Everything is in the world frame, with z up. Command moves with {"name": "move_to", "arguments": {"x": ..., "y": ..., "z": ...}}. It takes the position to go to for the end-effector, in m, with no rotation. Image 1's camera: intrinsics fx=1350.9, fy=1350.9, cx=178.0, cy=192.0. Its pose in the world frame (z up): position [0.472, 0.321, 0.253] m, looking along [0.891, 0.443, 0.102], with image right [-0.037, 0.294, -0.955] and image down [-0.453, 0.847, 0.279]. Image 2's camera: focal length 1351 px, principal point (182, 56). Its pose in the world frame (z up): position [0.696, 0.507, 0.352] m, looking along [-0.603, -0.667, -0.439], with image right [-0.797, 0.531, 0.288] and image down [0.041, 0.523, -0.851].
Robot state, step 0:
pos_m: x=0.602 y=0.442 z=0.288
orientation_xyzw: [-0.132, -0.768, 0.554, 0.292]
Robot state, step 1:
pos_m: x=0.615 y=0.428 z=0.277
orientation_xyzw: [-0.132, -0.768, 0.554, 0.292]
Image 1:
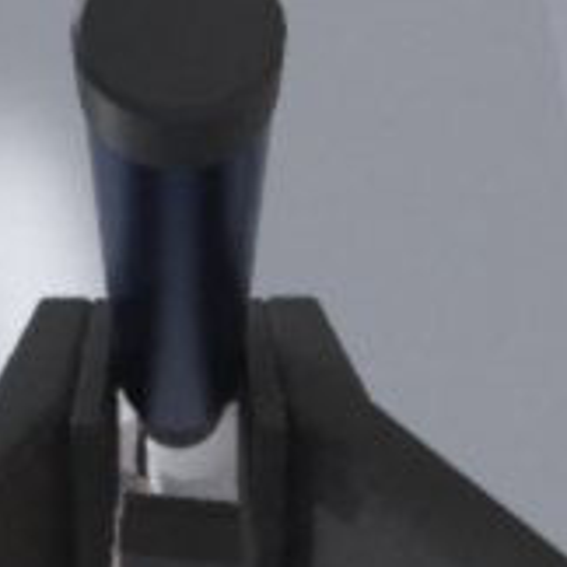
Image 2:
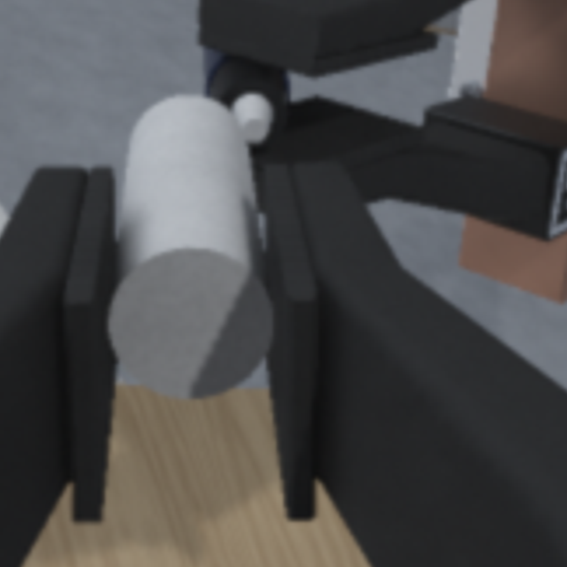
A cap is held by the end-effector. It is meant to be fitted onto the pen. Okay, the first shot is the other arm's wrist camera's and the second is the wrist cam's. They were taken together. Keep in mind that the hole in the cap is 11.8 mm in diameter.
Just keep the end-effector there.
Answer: {"name": "move_to", "arguments": {"x": 0.615, "y": 0.428, "z": 0.277}}
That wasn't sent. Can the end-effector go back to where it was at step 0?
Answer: {"name": "move_to", "arguments": {"x": 0.602, "y": 0.442, "z": 0.288}}
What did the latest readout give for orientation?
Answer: [-0.132, -0.768, 0.554, 0.292]
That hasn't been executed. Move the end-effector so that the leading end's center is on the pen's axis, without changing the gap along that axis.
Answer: {"name": "move_to", "arguments": {"x": 0.609, "y": 0.431, "z": 0.282}}
